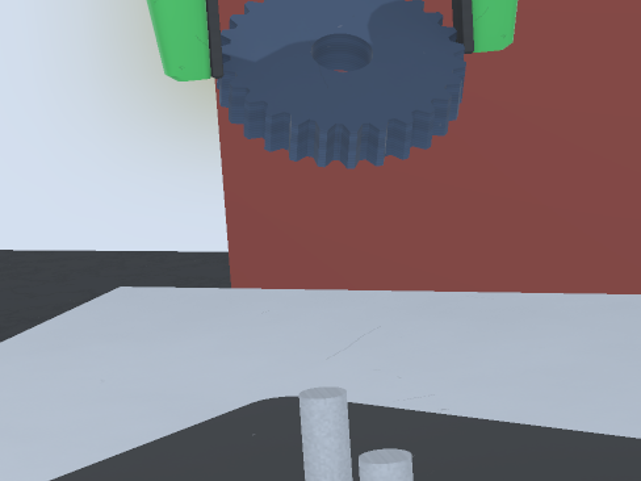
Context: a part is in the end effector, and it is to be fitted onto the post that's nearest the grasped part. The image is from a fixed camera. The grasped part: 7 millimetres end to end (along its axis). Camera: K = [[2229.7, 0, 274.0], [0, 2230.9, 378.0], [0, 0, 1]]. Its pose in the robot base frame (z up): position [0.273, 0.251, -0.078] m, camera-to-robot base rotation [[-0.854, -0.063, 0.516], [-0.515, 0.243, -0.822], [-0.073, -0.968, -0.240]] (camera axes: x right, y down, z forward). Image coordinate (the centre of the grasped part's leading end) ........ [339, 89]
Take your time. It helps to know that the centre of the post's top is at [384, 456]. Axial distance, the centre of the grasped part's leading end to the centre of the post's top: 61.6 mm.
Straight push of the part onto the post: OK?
Not yet. Tilt the part's top 6° left and 32° farther from the camera, pivoting on its lower end. Move the part 0.35 cm right and 0.16 cm closer to the camera. Then push it straight on.

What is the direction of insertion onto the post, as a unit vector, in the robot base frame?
[0.00, 0.00, -1.00]

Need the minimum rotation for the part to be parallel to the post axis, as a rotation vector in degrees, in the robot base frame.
[24, 22, 0]

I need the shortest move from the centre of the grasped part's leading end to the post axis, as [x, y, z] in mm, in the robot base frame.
[-3.9, -0.3, 0.0]

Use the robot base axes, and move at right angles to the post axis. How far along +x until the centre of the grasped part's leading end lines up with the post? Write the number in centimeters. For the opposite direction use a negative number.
-0.39
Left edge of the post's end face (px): [358, 458]
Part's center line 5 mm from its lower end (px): [341, 64]
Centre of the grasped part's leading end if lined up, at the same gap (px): [361, 88]
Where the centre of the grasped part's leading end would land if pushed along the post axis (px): [363, 454]
